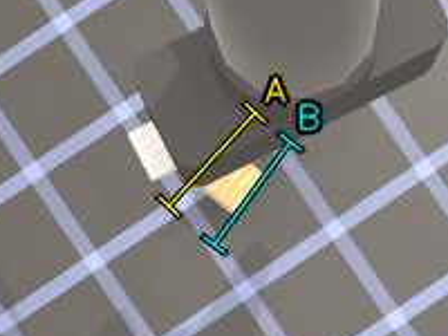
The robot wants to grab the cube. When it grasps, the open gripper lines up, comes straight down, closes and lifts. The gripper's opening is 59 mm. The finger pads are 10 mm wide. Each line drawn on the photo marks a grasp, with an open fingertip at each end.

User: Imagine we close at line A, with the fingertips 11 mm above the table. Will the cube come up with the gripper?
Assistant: Yes
